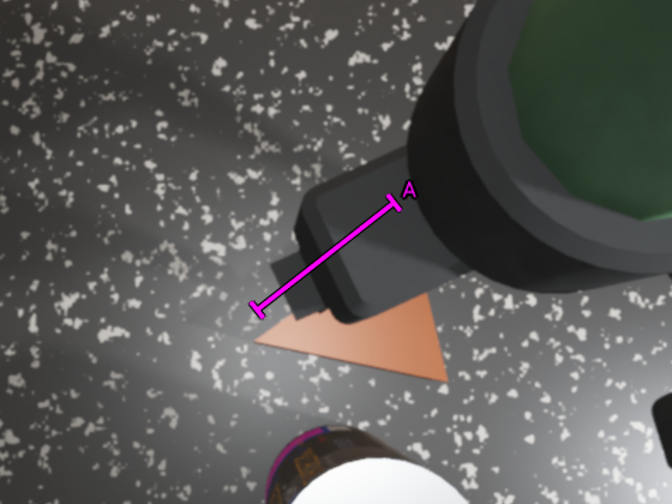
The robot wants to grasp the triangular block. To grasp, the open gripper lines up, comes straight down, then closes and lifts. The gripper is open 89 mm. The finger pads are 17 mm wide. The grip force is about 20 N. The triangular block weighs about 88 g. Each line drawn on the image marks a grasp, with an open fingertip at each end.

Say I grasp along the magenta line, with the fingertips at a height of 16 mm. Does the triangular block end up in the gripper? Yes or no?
No
